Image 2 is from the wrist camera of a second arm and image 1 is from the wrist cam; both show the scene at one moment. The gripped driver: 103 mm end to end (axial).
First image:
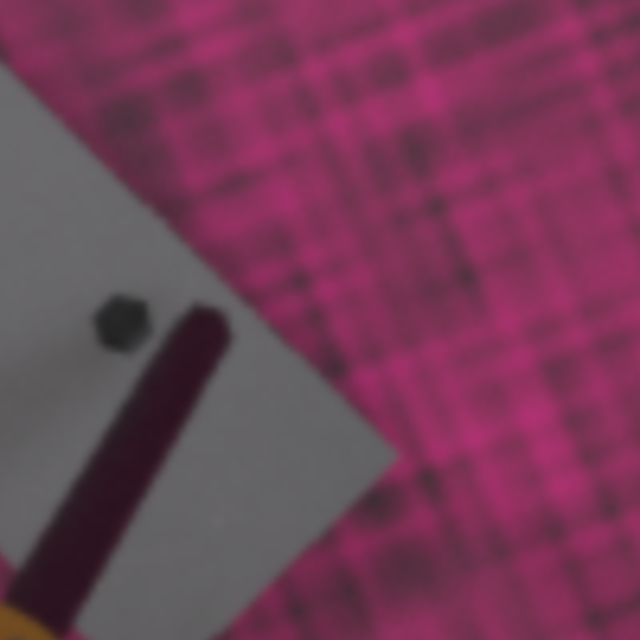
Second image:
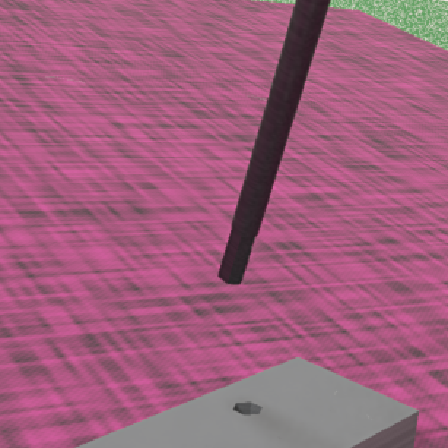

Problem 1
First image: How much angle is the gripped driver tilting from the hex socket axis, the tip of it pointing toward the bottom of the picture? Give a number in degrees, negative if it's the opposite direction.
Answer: -10
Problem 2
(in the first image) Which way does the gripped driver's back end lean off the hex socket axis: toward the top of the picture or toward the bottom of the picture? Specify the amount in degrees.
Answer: down, 10 degrees
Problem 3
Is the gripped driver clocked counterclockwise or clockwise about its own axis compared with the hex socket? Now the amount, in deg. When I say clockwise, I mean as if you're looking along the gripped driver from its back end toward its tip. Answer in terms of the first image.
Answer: Unclear from this view: somewhere between 19 degrees clockwise and 9 degrees counterclockwise. A closer look or another angle would help.
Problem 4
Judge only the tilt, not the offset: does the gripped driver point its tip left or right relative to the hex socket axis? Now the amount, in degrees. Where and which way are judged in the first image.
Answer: right, 18 degrees
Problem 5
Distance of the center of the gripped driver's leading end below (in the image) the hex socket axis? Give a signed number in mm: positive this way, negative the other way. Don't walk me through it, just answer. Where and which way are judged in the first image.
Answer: -4
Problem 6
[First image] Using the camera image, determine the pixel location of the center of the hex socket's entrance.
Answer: x=123, y=324
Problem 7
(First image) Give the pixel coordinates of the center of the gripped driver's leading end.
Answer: x=205, y=328
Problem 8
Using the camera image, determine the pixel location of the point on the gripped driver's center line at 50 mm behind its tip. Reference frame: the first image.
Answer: x=32, y=619
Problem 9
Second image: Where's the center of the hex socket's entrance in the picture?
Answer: x=247, y=408
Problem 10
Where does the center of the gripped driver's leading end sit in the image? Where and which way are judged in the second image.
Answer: x=230, y=277
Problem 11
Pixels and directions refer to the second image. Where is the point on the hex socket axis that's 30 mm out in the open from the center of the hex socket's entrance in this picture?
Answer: x=257, y=236
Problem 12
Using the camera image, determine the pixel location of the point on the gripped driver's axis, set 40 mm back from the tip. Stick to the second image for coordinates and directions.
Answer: x=296, y=57
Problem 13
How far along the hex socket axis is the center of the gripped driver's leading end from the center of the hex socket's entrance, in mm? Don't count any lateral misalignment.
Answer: 22 mm
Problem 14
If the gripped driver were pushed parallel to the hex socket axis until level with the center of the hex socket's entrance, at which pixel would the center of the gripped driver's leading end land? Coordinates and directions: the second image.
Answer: x=224, y=397
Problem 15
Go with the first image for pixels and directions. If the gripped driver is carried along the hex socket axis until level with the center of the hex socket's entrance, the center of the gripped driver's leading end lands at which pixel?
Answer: x=170, y=278
